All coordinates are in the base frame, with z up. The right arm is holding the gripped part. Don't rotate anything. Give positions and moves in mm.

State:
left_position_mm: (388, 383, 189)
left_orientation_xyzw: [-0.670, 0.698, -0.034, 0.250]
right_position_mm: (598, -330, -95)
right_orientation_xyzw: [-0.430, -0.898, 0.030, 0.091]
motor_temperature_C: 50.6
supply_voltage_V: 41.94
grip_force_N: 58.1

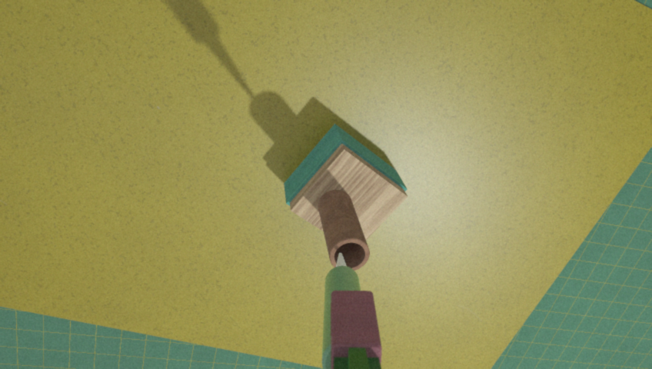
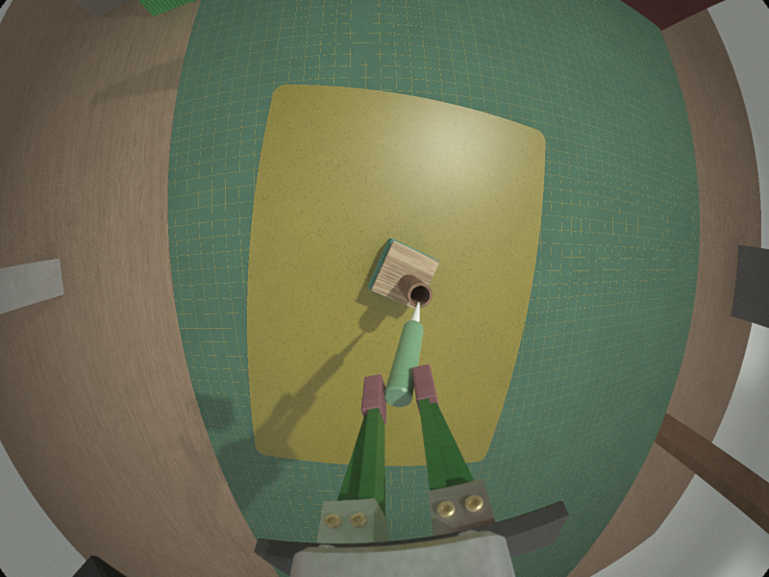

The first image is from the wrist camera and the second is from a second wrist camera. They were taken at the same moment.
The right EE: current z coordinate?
-95 mm
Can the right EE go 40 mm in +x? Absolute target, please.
(638, -330, -95)
